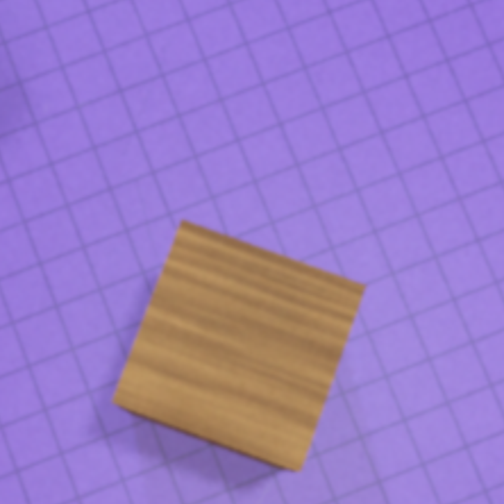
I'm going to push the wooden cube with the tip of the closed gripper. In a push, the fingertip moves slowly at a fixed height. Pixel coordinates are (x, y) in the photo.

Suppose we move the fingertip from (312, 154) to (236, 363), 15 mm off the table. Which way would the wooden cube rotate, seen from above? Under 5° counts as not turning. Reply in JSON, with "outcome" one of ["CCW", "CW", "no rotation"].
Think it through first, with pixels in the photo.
In the photo, it goes mostly down.
The center of mass is at (237, 356). Projected to the push's height, it's at (235, 360).
The push's line passes through the center of mass.
Pushing down, through the center of mass, slides it with almost no turn.
Answer: {"outcome": "no rotation"}
